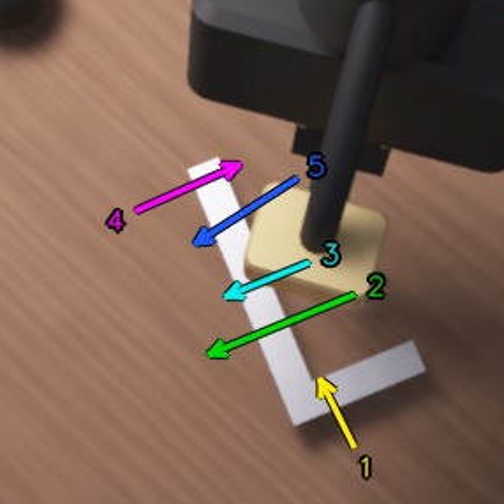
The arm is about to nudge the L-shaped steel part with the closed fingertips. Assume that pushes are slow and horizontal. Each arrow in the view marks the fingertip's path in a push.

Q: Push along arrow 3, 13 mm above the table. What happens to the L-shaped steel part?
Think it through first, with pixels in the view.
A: The push goes from (307, 263) to (227, 295).
In the view, it goes mostly left.
The center of mass is at (286, 315).
The push's line passes above the center of mass.
Pushing left, above the center of mass, turns it counterclockwise.
Answer: It slides, and turns counterclockwise by about 25° (seen from above).
